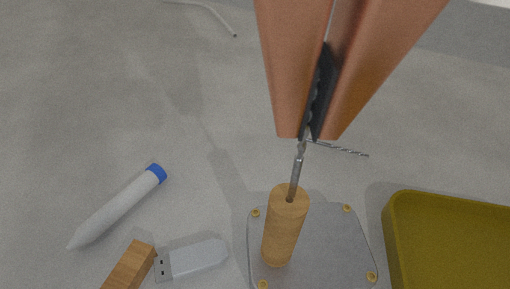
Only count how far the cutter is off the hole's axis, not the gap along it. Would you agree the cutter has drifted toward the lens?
No
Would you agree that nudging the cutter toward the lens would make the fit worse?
No
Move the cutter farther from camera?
No
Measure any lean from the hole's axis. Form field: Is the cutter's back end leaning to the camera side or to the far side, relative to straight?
The back end leans 4.3° to the camera side.
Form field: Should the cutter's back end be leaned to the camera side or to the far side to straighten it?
The back end should be leaned 4.3° to the far side.
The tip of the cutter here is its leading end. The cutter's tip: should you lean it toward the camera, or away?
toward
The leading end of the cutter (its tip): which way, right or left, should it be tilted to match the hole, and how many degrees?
Left, 1.6°
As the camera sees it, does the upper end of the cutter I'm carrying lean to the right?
No
